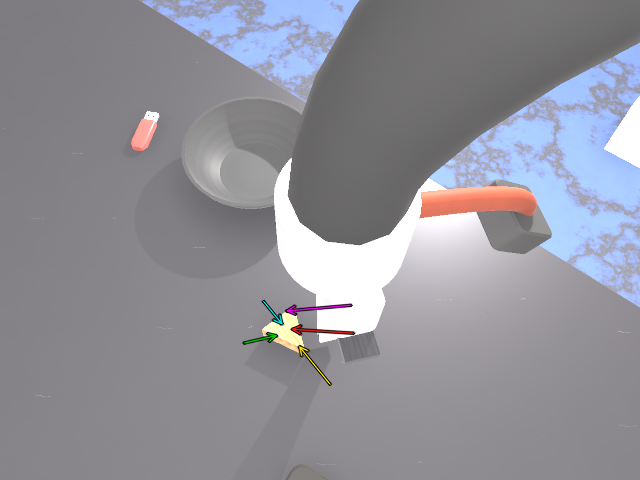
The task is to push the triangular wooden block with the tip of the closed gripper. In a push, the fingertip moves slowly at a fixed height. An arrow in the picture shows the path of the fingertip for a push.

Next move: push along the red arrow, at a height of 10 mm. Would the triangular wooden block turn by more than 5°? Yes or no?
No

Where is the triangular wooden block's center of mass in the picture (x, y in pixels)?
(287, 331)
